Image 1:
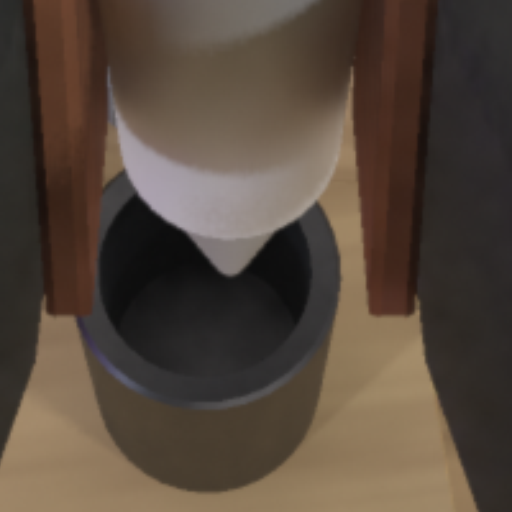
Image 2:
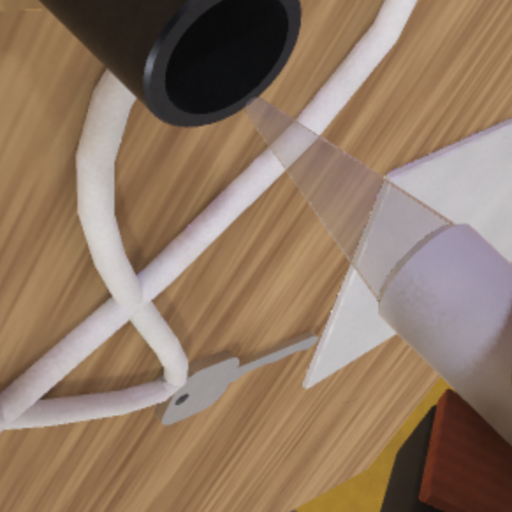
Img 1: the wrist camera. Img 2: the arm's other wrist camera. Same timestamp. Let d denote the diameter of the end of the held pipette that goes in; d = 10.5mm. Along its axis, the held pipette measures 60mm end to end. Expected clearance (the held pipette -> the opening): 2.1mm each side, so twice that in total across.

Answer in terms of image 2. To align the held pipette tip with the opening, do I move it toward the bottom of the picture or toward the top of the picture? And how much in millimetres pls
1.9 mm up

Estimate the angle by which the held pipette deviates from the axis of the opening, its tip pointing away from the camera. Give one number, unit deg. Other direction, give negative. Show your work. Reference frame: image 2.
Tip at x=253, y=105
30 mm back along its center line: x=467, y=311
If it were straight, that would be at x=467, y=312
The difference has a component of 0.1 px nearer to the camera
At about 2.62 px/mm, that's 0.1 / 2.62 = 0.0 mm
Its rear end leans asin(0.0 / 30) = 0° that way
So: 0
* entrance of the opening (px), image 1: x=204, y=269
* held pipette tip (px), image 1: x=230, y=259
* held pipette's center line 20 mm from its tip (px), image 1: x=230, y=158
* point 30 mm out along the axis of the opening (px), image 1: x=200, y=115
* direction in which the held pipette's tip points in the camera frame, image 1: [0.00, 0.47, 0.88]
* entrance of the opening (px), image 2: x=229, y=55
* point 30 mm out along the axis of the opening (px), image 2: x=440, y=258
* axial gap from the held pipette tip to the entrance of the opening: 5.5 mm
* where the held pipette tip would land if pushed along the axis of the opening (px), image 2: x=215, y=69
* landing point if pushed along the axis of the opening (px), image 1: x=230, y=282

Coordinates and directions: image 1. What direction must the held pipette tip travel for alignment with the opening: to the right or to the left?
left
